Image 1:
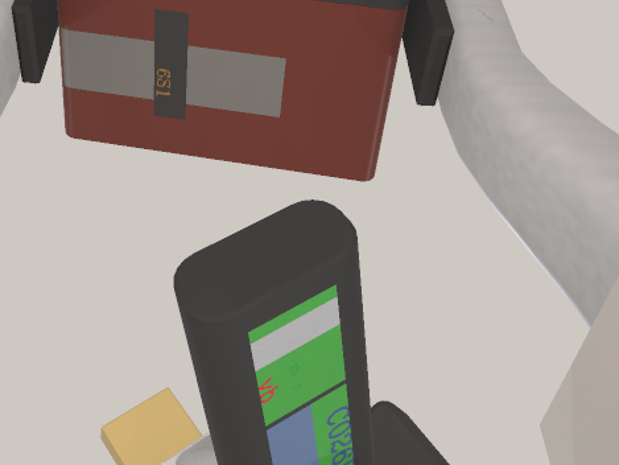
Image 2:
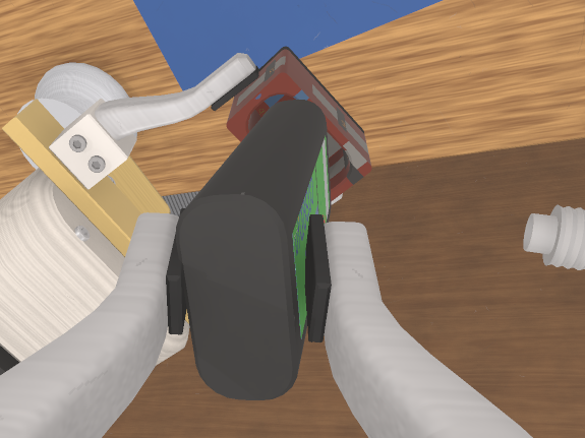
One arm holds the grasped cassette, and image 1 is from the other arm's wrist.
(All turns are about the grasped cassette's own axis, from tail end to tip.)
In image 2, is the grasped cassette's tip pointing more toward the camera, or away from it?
away
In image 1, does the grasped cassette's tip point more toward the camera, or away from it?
toward
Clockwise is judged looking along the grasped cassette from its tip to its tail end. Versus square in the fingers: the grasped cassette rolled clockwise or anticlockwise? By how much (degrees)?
clockwise, 9°
